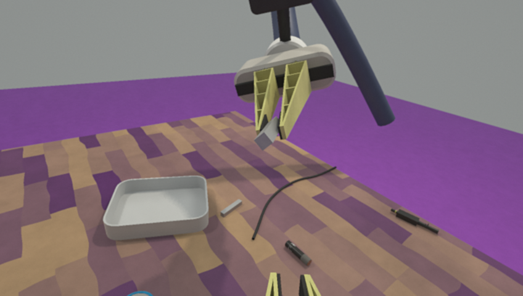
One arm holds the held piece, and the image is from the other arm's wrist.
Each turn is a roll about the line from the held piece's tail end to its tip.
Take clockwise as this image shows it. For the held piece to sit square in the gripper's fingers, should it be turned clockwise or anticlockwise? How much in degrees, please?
28.6° clockwise
